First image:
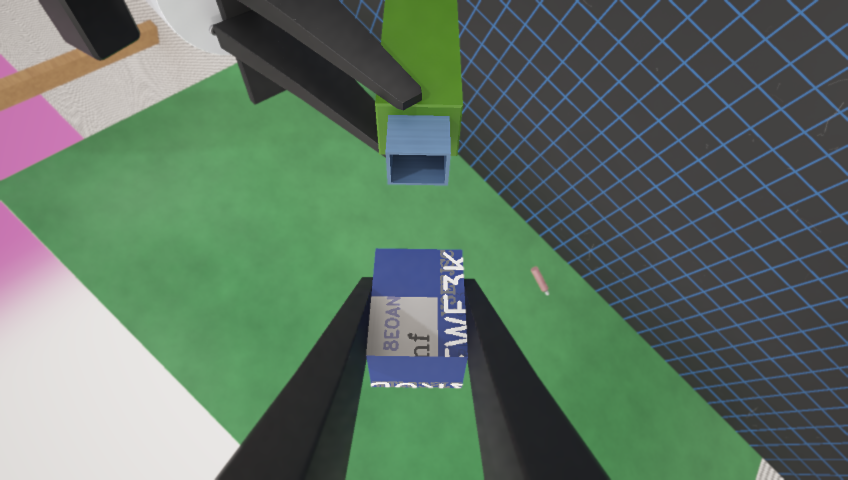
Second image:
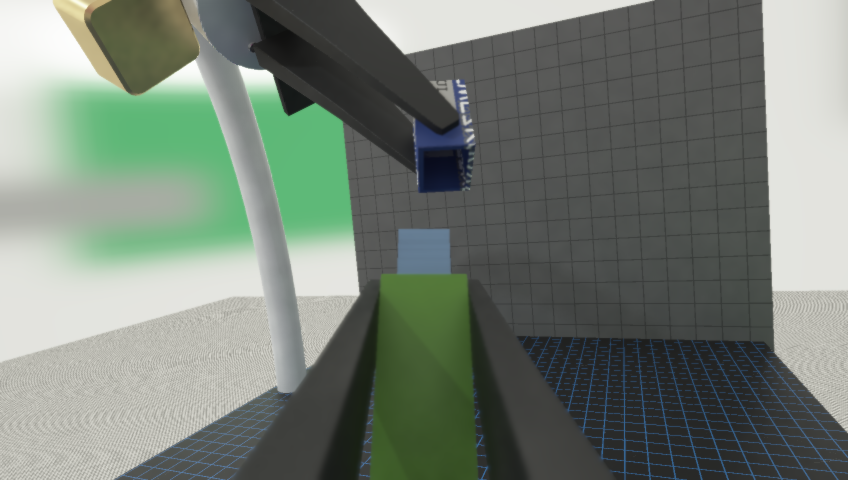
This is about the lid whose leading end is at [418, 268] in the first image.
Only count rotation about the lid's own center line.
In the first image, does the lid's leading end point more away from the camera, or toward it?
Away
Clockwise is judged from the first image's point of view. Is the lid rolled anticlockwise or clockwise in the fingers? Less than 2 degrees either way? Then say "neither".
neither
